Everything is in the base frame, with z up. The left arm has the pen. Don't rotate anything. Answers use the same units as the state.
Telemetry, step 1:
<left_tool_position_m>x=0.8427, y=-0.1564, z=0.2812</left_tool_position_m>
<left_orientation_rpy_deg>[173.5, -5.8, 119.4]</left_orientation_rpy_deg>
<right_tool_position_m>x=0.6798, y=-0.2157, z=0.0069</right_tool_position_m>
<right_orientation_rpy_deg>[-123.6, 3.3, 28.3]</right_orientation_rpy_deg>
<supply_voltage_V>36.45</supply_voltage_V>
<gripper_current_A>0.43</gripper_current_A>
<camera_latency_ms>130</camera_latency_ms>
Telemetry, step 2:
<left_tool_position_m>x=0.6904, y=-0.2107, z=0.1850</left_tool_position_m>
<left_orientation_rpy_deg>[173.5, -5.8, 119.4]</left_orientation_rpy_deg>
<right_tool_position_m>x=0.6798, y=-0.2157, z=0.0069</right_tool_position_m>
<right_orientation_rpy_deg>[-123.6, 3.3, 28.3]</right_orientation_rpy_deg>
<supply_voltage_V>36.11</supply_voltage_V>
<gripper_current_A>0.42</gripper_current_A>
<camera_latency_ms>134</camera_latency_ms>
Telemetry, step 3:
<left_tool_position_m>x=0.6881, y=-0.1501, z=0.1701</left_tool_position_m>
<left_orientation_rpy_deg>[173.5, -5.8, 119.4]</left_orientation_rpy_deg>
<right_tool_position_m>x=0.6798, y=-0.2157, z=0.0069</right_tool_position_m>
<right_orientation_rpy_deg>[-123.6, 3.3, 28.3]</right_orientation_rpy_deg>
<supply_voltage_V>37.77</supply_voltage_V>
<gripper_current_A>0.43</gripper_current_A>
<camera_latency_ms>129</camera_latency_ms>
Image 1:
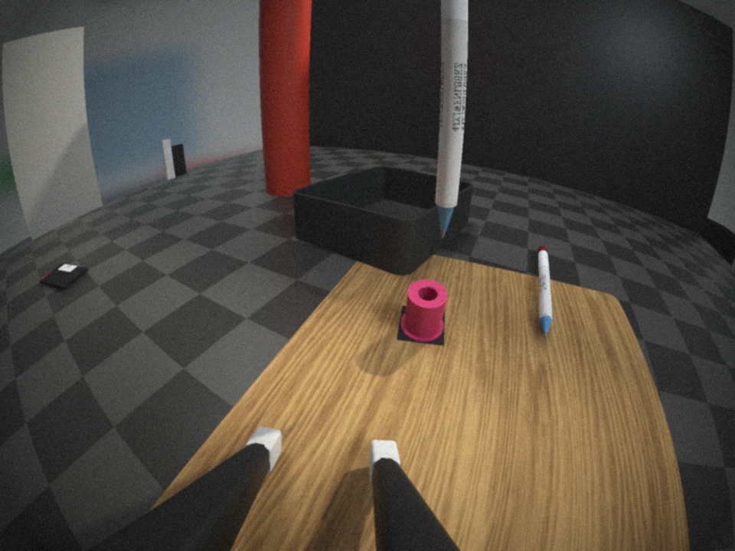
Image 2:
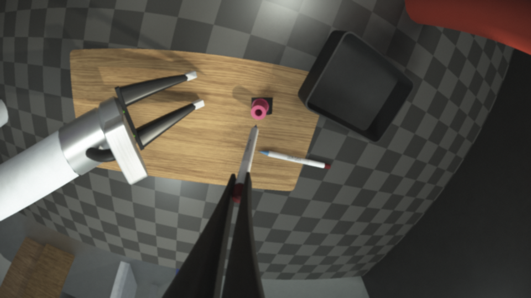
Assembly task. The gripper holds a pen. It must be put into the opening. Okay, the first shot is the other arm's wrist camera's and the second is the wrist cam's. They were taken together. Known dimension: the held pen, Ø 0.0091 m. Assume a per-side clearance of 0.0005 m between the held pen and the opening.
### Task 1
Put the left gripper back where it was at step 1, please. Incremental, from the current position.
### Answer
x=0.1546, y=-0.0063, z=0.1111
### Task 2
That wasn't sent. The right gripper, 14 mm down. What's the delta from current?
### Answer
x=0.0000, y=0.0000, z=-0.0140
